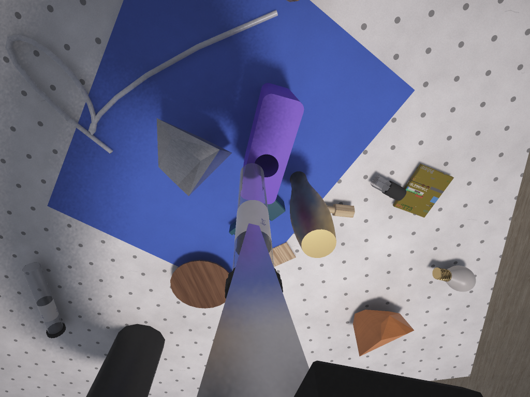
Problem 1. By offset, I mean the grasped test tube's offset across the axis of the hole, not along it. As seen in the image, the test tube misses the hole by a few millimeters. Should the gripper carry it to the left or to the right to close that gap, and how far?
To the right, 10.0 mm
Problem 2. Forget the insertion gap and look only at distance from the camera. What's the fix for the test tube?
Move it toward the camera.
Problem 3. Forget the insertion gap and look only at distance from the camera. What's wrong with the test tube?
Too far from the camera.
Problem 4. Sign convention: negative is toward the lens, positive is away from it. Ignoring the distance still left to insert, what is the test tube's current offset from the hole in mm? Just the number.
3.0
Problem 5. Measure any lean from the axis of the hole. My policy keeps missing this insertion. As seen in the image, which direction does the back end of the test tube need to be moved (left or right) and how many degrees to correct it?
Left, 2 degrees
